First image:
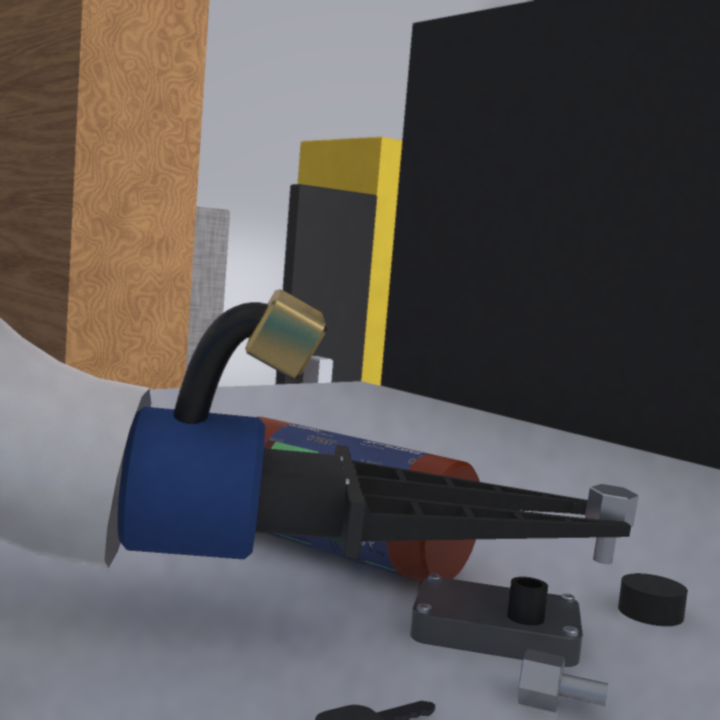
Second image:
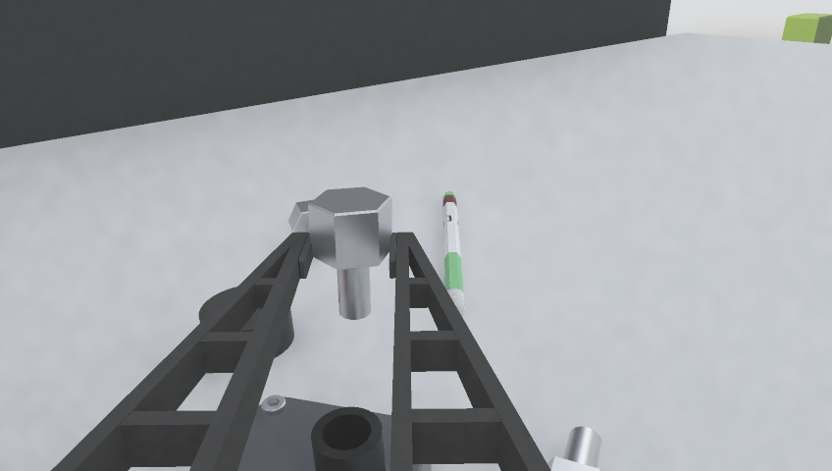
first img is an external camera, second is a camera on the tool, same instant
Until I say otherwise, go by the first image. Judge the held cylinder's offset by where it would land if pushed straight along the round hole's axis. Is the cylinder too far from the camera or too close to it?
Too far from the camera, by 10.6 mm.
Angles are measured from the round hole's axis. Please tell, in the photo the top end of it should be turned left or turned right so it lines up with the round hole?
left
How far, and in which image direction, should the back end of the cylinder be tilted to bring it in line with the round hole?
2° to the left
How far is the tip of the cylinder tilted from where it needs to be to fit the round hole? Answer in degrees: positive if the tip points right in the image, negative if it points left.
-2°
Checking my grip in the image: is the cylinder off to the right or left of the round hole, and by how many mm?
Right, 30.0 mm
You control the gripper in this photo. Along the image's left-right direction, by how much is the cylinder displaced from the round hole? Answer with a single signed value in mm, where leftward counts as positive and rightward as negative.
-30.0 mm
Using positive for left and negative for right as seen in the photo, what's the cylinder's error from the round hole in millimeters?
-30.0 mm
